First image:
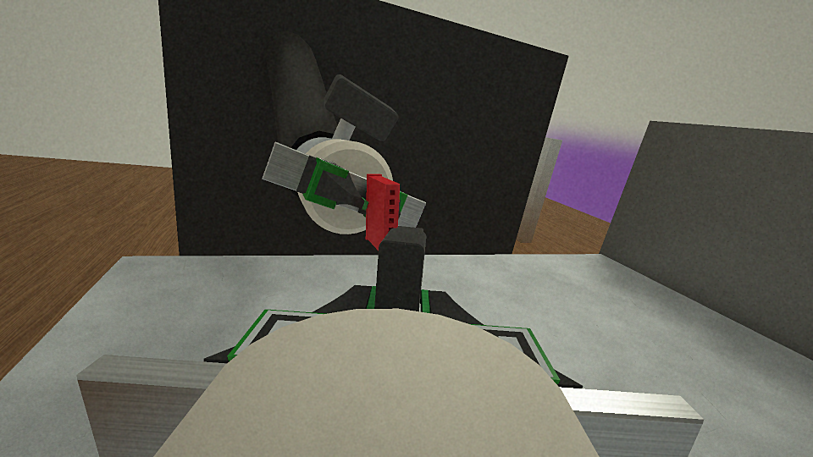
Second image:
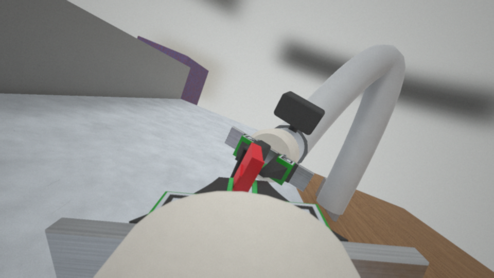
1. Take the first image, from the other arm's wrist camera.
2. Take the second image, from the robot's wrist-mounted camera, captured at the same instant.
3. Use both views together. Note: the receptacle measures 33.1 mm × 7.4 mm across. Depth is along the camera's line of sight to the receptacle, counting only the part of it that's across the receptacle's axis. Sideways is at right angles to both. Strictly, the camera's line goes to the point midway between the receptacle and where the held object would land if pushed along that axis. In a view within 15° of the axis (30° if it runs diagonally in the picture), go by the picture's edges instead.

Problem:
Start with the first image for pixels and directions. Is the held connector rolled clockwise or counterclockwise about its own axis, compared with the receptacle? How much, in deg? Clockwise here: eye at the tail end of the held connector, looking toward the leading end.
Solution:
Clockwise, 3 degrees
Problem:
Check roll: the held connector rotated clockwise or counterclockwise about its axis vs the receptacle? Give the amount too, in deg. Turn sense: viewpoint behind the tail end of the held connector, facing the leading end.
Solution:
Clockwise, 3 degrees
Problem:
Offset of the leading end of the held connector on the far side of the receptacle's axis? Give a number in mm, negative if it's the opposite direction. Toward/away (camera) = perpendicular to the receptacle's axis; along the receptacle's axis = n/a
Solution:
-11
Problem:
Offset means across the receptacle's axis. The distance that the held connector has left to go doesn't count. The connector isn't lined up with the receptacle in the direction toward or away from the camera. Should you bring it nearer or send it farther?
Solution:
Farther
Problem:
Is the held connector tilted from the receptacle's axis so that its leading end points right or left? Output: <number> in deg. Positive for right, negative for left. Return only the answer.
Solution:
28
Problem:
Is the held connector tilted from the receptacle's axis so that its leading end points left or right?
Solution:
Right
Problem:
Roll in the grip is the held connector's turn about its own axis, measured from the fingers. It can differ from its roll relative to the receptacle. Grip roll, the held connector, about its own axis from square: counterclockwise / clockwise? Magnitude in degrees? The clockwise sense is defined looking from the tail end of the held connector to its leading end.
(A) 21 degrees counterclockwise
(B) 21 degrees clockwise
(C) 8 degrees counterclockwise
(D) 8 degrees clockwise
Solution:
B
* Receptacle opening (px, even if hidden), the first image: [406, 271]
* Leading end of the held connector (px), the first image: [391, 220]
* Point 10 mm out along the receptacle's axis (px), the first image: [408, 264]
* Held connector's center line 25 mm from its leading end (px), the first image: [374, 208]
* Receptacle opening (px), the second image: [239, 169]
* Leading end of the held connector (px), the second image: [245, 165]
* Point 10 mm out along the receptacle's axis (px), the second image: [233, 172]
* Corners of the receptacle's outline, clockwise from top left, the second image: [244, 149], [251, 154], [236, 187], [229, 182]
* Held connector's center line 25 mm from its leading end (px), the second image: [244, 183]
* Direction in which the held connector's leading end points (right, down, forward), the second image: [0.02, -0.28, 0.96]
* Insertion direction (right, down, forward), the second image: [0.48, -0.13, 0.87]
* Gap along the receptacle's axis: 19 mm
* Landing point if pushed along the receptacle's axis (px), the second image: [258, 158]
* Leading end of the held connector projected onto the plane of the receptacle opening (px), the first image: [384, 228]
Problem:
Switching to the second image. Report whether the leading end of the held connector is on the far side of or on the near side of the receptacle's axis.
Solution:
Near side
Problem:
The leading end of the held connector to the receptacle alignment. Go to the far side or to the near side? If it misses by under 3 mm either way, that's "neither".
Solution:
Far side
